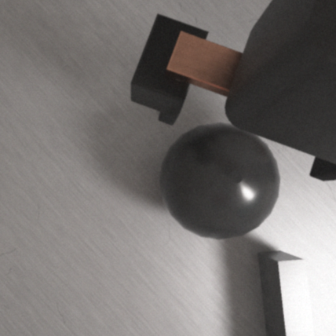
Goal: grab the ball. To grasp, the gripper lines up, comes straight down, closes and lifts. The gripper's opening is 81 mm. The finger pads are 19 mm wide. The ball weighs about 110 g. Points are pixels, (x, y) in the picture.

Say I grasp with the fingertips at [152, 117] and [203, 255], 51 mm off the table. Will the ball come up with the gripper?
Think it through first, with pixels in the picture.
Way in: clear.
The fingers overlap it by 14 mm from their tips.
They meet a corner or a slope.
That's too steep for friction to hold.
Answer: No
